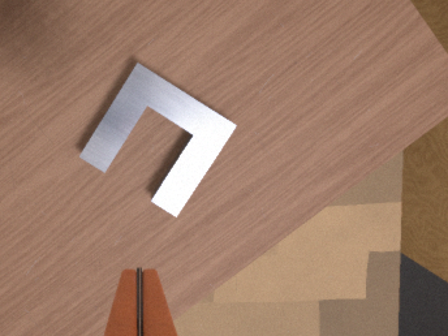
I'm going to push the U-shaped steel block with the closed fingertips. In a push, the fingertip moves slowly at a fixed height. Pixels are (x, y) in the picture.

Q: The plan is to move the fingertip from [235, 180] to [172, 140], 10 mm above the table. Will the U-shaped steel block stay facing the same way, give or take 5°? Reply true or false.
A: true

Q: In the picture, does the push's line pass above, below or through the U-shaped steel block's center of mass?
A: Through it

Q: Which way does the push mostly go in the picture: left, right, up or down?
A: left
